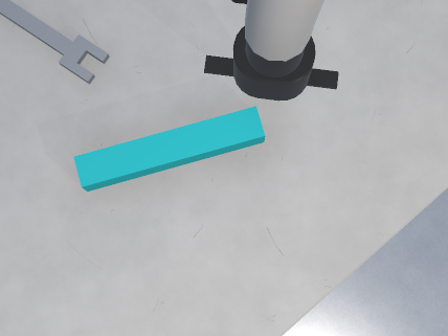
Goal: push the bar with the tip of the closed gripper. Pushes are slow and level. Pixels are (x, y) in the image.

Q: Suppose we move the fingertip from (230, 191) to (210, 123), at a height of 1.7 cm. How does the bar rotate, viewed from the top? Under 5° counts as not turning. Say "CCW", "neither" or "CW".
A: CCW
